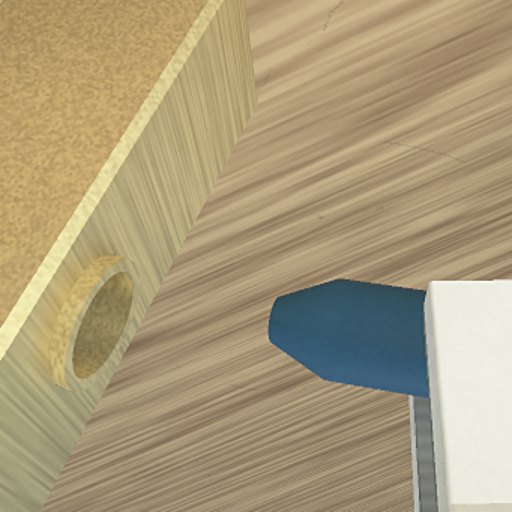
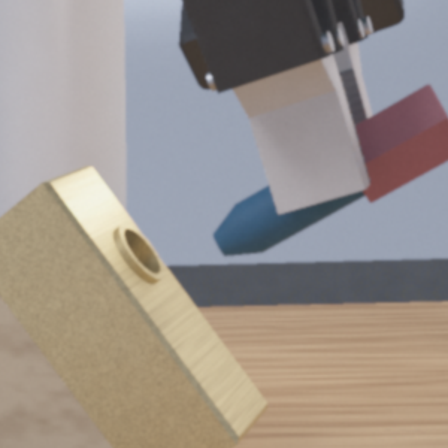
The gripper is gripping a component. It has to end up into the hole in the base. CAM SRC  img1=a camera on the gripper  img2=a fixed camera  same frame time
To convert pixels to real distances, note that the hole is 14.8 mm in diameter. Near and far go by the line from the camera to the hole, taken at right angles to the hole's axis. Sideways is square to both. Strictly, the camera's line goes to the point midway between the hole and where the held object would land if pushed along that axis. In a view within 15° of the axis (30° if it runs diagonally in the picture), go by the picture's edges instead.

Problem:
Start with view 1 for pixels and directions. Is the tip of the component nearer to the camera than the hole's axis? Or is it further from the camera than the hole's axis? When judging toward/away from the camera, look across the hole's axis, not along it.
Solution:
Further

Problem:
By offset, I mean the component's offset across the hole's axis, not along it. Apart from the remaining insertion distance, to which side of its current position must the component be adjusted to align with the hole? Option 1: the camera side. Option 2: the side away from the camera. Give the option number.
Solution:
1

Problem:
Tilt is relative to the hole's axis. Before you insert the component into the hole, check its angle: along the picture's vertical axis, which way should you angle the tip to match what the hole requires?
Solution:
Up

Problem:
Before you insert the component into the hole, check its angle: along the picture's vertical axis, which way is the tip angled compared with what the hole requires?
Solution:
Down

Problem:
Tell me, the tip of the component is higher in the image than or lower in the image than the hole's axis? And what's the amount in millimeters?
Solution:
Higher, 8 mm

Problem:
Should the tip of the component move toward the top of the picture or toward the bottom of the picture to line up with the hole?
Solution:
Down

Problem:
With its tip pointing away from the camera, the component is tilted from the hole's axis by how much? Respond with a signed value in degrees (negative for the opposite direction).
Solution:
5.8

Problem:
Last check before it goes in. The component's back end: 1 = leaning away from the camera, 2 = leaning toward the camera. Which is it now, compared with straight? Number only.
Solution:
2
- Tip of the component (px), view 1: (275, 319)
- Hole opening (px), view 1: (104, 324)
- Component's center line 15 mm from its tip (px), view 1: (378, 335)
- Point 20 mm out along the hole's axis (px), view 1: (241, 375)
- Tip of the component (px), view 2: (219, 245)
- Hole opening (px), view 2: (142, 251)
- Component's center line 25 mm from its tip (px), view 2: (308, 195)
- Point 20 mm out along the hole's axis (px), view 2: (201, 205)
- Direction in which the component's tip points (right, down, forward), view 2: [-0.82, 0.45, 0.36]
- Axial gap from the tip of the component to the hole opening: 20 mm
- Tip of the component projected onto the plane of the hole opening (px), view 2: (159, 289)
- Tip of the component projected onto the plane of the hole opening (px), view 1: (152, 275)

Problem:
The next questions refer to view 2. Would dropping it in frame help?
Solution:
No

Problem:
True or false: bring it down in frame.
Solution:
False
